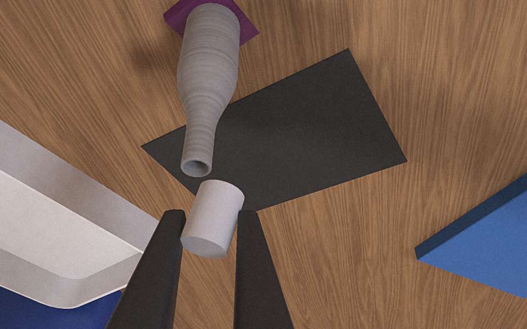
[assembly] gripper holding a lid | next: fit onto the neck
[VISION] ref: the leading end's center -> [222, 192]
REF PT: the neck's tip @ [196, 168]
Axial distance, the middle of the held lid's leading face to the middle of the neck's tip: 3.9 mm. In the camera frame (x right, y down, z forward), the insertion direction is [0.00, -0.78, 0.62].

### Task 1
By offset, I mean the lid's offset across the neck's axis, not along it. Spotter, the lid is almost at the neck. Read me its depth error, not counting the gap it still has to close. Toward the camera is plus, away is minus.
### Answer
-7 mm
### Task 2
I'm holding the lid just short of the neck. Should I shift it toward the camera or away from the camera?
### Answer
I should shift it toward the camera.
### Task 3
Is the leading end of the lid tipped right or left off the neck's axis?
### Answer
Right
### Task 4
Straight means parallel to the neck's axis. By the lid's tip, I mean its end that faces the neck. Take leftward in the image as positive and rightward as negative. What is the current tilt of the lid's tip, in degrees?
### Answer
-13°
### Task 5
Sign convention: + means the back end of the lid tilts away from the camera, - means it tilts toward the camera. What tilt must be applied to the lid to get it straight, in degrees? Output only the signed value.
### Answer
-7
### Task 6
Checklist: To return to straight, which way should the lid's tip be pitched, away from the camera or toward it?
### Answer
The tip should be pitched 7° away from the camera.
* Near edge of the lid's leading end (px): [223, 180]
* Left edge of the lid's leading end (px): [200, 185]
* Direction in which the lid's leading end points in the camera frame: [0.23, -0.81, 0.54]
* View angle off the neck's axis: 52°
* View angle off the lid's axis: 62°
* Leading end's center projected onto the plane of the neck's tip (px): [223, 183]
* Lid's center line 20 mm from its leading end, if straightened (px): [218, 243]
